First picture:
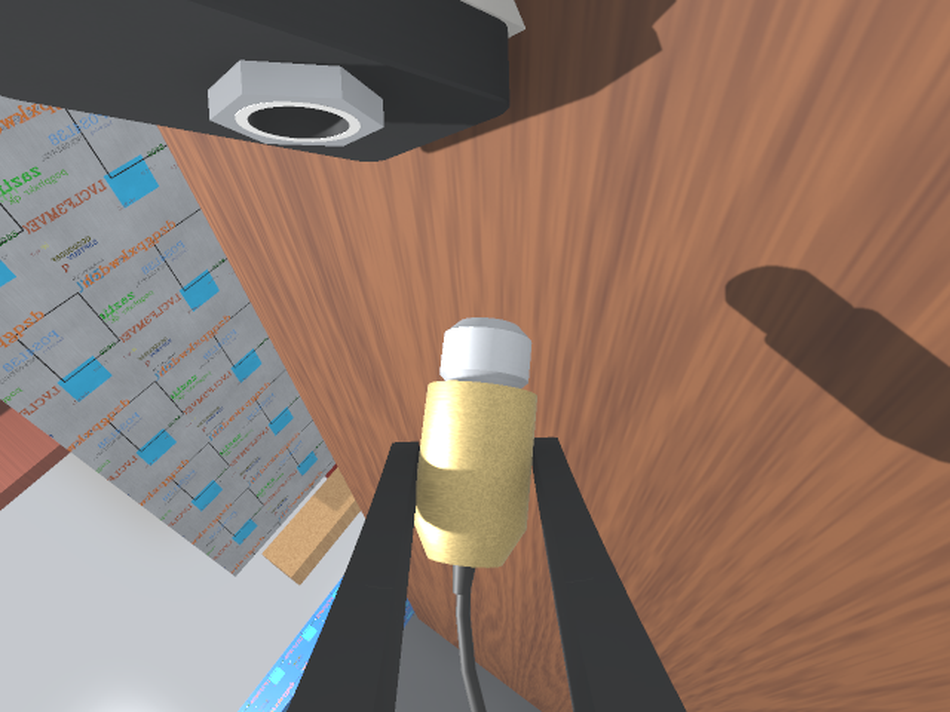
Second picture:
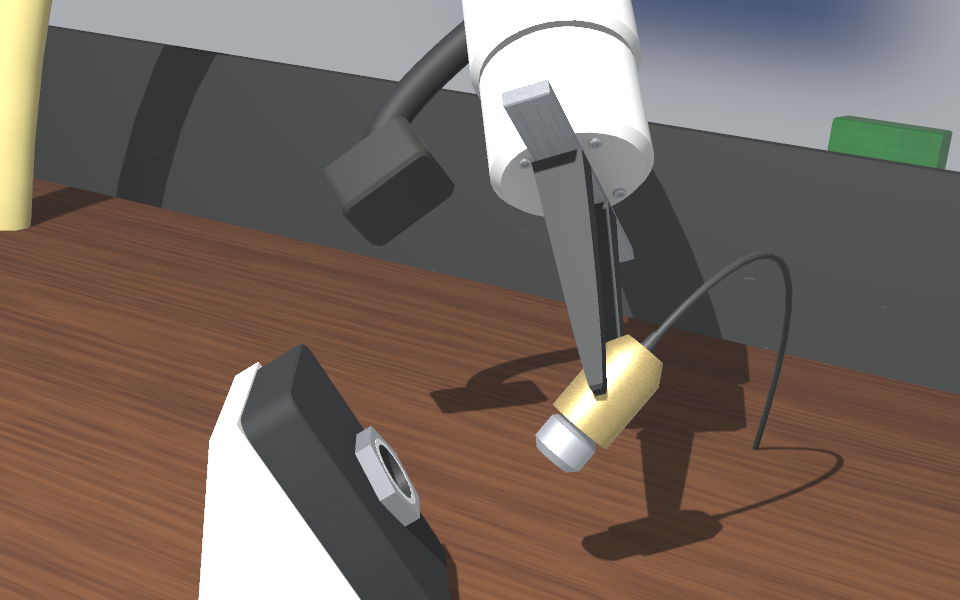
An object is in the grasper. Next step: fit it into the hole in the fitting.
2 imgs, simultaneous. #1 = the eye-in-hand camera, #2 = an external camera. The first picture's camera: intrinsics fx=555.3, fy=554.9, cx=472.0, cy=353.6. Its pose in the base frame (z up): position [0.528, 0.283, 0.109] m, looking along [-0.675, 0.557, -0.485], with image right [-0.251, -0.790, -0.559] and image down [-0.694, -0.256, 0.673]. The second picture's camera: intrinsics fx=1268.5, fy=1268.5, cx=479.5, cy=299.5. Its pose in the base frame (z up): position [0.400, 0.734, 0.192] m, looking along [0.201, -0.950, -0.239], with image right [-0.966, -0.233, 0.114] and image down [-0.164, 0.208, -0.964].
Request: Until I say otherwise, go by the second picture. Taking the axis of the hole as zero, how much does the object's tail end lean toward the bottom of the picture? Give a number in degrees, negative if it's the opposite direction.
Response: -19
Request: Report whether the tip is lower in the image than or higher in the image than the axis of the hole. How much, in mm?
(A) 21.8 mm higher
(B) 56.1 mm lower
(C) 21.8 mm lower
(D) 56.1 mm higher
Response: C
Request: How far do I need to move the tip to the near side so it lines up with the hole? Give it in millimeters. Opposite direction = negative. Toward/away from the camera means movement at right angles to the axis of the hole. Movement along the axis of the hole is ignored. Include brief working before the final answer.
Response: The second picture: tip at [551, 459], hole at [395, 471]
The first picture: tip at [489, 326], hole at [299, 123]
Let g be the gap along the axis, d the offset away from the second picture's camera, and s the offset downward in the second picture
s ≈ 21.8 mm
In the second picture it looks 45.6 mm out along the axis: 0.98 g + 0.2 d - 0.01 s = 45.6
In the first picture it looks 36.2 mm across the axis (right is positive): 0.73 d + 0.68 s = 36.2
Solving: g = 40.8 mm, d = 29.3 mm
So: 29.3
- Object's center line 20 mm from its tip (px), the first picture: [479, 420]
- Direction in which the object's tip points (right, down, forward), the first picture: [0.11, -0.97, 0.21]
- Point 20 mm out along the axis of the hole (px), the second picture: [450, 438]
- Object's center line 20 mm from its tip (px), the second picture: [591, 412]
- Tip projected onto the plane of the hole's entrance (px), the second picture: [445, 522]
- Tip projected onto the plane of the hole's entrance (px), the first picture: [483, 128]
